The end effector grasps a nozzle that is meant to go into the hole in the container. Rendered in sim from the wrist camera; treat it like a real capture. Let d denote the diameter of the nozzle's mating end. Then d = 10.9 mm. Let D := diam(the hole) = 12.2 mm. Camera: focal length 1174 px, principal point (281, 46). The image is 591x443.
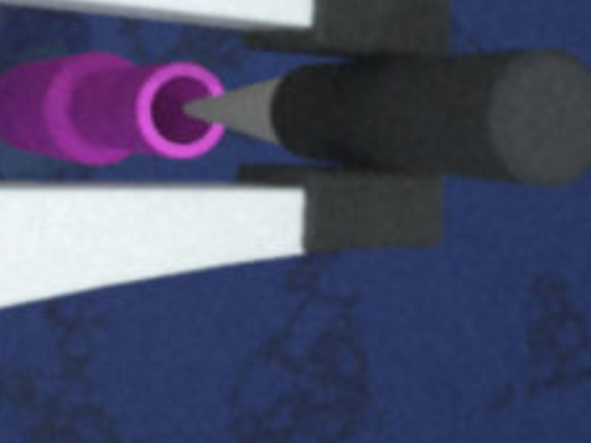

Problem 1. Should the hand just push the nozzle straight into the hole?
Yes. It's lined up and straight, so slide it straight in.
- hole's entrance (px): (183, 110)
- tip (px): (190, 108)
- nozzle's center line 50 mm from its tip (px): (307, 111)
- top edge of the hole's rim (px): (184, 75)
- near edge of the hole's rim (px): (150, 109)
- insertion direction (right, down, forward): [-0.39, 0.04, 0.92]
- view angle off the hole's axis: 18°
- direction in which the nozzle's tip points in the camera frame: [-0.38, 0.04, 0.92]
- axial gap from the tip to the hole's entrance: 3.7 mm
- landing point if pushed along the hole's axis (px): (183, 108)
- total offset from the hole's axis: 0.3 mm
